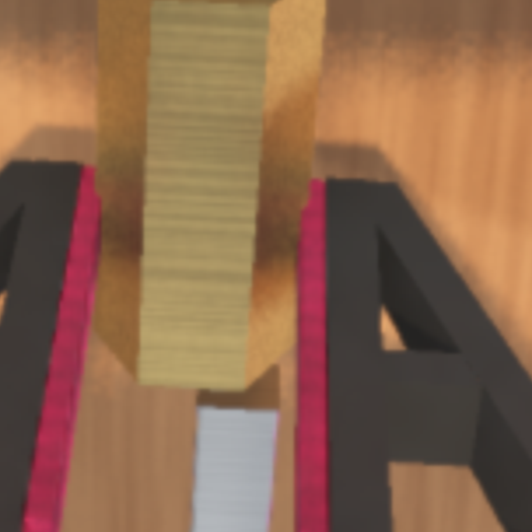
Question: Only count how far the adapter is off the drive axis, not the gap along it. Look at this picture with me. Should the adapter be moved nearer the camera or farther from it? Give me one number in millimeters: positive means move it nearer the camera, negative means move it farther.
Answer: -4.8 mm

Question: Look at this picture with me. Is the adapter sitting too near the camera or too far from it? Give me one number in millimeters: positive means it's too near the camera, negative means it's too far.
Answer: +4.8 mm

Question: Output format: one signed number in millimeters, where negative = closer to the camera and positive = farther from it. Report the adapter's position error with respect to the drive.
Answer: -4.8

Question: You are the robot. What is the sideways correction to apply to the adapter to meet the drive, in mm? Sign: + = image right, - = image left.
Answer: +3.6 mm
